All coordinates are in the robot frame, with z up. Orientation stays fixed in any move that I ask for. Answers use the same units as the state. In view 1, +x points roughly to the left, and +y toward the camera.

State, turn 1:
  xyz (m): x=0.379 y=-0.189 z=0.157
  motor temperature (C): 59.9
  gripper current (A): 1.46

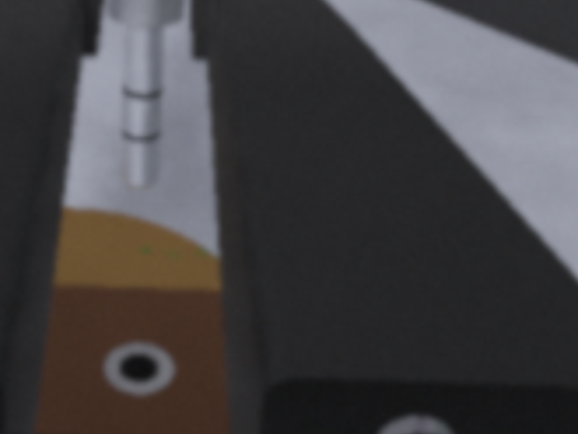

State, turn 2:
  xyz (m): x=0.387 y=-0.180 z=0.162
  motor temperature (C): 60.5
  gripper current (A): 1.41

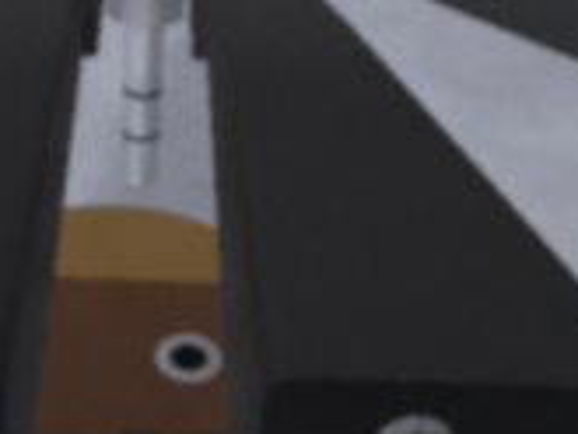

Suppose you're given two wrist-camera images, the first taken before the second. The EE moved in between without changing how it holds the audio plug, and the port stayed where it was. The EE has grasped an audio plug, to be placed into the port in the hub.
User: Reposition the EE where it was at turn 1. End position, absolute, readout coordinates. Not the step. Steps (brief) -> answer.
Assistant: Now at x=0.387 y=-0.180 z=0.162
Move by x=-0.008 y=-0.009 z=-0.005
x: 0.387 - 0.008 = 0.379
y: -0.180 - 0.009 = -0.189
z: 0.162 - 0.005 = 0.157
So: x=0.379 y=-0.189 z=0.157
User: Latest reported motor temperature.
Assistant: 60.5 C
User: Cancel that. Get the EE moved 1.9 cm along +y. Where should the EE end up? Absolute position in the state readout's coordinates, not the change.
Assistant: x=0.387 y=-0.161 z=0.162
